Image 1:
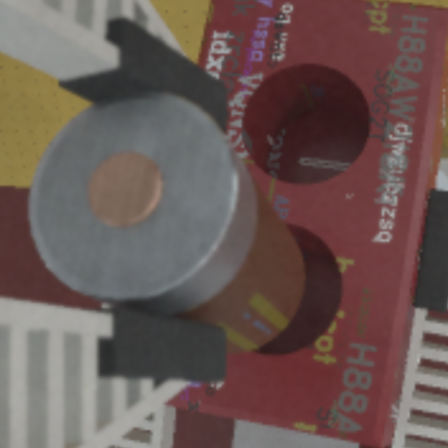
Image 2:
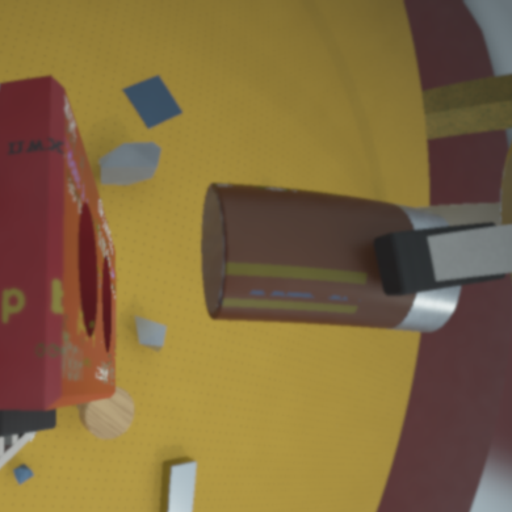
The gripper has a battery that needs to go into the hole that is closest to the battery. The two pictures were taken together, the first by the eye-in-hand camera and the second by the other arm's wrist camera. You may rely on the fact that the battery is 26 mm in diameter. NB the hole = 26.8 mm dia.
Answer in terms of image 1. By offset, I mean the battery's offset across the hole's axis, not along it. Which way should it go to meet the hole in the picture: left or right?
Right
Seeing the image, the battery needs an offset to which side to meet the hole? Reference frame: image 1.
The right
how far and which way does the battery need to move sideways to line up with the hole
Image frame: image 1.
3 mm right
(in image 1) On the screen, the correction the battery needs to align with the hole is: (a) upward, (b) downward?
(a) upward
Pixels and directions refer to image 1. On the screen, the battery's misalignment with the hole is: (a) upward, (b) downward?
(b) downward
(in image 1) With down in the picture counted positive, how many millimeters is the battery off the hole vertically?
2 mm
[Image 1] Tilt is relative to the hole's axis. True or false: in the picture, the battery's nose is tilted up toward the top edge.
False
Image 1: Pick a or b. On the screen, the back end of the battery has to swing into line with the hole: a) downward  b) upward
a
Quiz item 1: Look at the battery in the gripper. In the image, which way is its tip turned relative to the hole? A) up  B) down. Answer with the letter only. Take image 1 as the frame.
B
